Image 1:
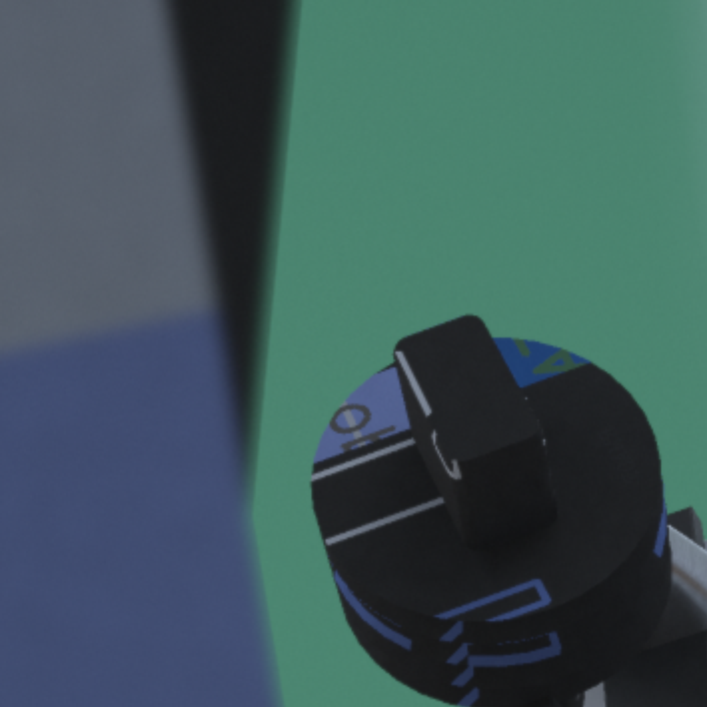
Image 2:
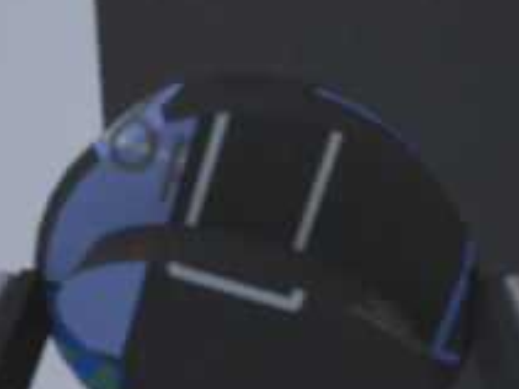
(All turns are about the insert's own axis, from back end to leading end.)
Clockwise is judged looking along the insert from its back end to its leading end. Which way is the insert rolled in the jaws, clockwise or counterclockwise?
Clockwise

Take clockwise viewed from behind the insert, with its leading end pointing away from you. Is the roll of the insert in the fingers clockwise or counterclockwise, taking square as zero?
Clockwise

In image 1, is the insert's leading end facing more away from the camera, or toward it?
Toward

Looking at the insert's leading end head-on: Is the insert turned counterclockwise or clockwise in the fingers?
Counterclockwise

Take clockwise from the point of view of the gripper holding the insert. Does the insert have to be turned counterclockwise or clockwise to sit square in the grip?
Counterclockwise

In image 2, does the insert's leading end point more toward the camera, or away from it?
Away
